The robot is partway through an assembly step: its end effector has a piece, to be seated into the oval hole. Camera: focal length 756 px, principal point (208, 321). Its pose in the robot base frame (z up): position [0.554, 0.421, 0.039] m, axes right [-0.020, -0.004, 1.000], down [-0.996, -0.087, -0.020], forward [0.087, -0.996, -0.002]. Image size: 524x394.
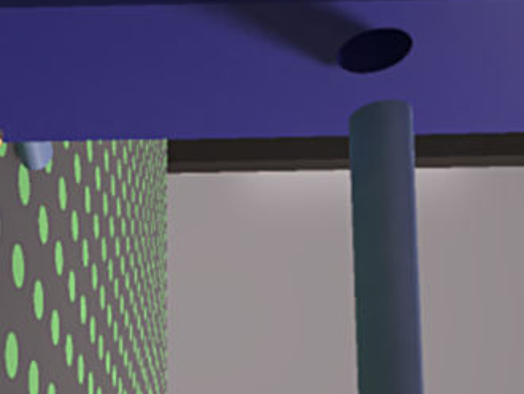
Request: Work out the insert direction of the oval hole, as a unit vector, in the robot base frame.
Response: [1.00, 0.00, 0.00]

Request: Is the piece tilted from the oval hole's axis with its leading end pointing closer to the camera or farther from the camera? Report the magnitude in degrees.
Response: 0°

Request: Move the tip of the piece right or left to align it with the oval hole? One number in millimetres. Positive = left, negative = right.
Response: 0

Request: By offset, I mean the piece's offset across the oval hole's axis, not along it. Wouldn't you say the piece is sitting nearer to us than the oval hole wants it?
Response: No

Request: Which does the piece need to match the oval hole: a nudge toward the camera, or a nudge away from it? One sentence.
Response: It needs a nudge toward the camera.

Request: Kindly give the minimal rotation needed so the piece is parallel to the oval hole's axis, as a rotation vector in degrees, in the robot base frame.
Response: [0, 0, 0]

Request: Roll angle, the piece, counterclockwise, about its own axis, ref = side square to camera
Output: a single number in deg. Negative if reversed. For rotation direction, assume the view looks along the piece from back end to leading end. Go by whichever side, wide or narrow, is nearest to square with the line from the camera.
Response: -13
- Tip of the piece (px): (379, 116)
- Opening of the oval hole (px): (373, 52)
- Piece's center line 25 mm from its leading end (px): (388, 344)
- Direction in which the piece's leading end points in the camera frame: [-0.02, -1.00, 0.09]
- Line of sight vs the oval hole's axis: 66°
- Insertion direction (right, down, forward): [-0.02, -1.00, 0.09]
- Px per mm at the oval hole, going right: 9.7
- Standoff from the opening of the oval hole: 6 mm
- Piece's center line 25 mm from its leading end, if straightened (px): (389, 344)
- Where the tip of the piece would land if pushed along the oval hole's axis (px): (377, 63)
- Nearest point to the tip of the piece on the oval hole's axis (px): (376, 107)
